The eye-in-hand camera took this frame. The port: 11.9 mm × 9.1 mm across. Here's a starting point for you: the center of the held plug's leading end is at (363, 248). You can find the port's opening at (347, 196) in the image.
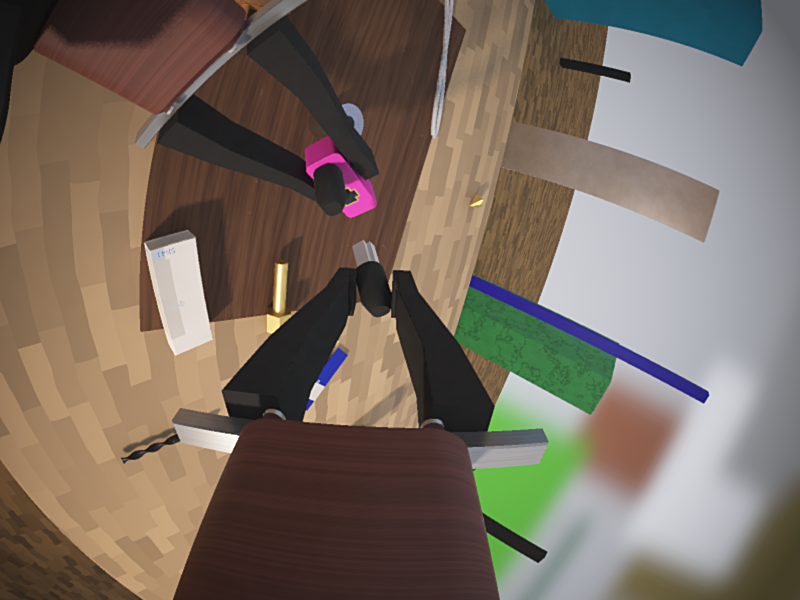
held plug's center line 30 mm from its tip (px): (375, 294)
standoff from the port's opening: 0.0308 m
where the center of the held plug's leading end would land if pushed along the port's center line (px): (354, 205)
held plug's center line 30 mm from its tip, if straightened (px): (373, 299)
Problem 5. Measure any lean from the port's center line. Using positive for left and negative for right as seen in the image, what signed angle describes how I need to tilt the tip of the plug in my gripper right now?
-2°
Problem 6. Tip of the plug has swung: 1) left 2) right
1
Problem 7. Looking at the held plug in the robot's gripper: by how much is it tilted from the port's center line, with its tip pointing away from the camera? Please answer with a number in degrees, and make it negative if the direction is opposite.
7
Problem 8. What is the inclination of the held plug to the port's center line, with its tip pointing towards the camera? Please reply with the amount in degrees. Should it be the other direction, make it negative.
-7
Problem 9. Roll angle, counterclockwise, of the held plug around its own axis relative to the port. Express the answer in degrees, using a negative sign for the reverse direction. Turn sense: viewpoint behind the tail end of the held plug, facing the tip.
2
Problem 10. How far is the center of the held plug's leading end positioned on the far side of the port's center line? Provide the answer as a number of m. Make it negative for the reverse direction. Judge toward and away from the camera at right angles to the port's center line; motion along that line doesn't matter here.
0.0081
